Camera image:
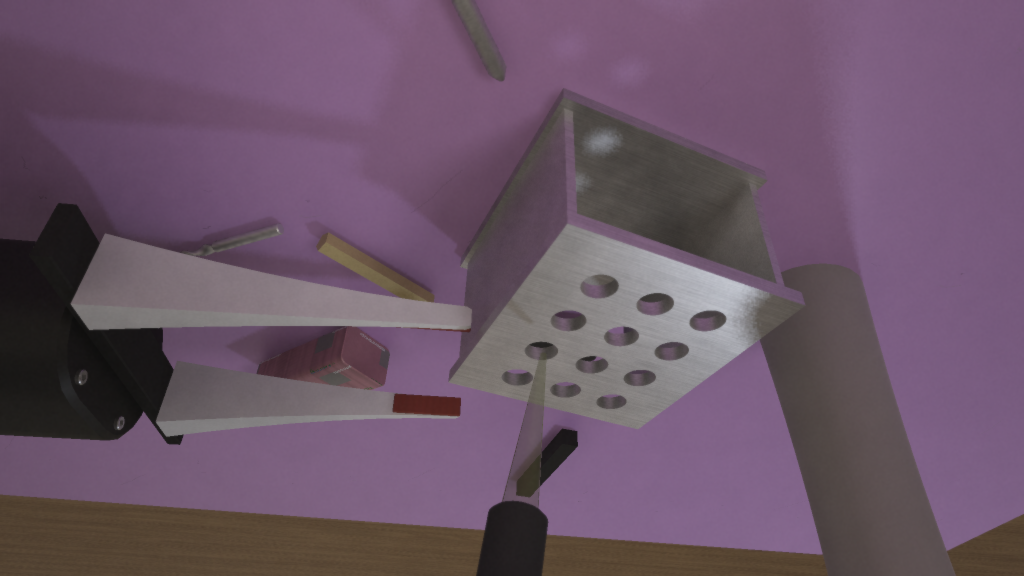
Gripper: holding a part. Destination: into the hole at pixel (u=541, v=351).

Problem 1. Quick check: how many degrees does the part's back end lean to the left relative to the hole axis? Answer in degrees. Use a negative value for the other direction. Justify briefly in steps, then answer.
Tip at (543, 354)
50 mm back along its center line: (520, 503)
If it were straight, that would be at (543, 517)
The difference has a component of 22.8 px to the left
At about 3.91 px/mm, that's 22.8 / 3.91 = 5.8 mm
Its back end leans asin(5.8 / 50) = 7° that way, so its tip points to the right
Answer: 7

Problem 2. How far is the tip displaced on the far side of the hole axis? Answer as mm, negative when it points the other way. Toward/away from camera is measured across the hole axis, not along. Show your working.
Tip at (543, 354), hole at (541, 351)
Gap along the axis ≈ 7.5 mm
Pushed straight in, it lands at (543, 334)
Its miss has a component of 16.6 px nearer to the camera
Scale that way ≈ 1.75 px/mm
Offset = 16.6 / 1.75 = 9.5 mm
Answer: -9.5

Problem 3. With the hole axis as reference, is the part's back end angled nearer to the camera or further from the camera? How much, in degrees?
nearer, 8°

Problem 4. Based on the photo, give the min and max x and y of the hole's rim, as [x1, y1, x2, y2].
[524, 341, 558, 360]

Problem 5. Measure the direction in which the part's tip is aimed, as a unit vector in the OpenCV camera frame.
[0.15, -0.68, 0.72]

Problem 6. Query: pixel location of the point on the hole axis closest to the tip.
(541, 371)
